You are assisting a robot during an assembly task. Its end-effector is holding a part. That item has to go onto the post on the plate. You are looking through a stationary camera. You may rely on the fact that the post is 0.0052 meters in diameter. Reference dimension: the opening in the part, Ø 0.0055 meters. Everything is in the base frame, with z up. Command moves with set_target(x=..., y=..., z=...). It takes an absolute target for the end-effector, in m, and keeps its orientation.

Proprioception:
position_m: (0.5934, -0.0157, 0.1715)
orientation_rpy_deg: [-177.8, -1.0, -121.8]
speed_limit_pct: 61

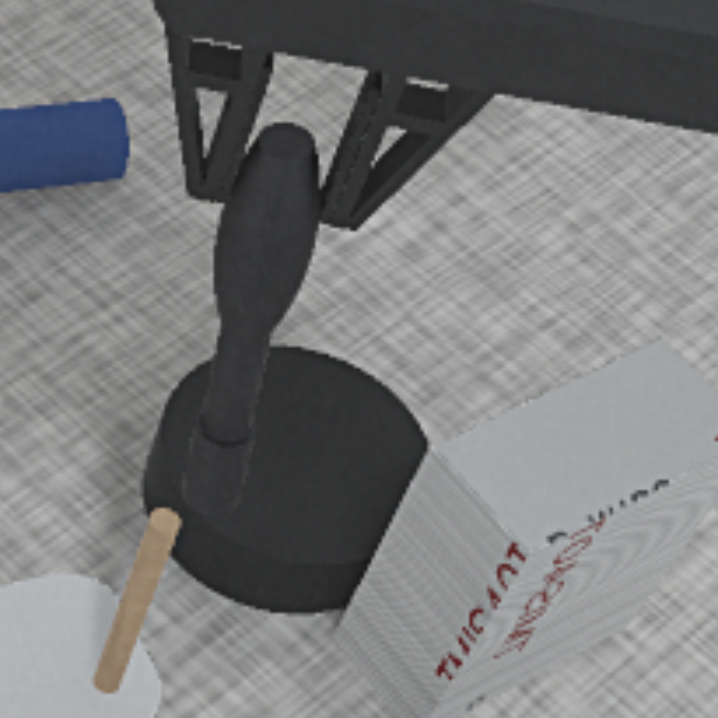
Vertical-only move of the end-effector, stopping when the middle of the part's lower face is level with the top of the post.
set_target(x=0.5934, y=-0.0157, z=0.1590)

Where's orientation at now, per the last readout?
[-177.8, -1.0, -121.8]

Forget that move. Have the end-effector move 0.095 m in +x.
set_target(x=0.6884, y=-0.0157, z=0.1715)
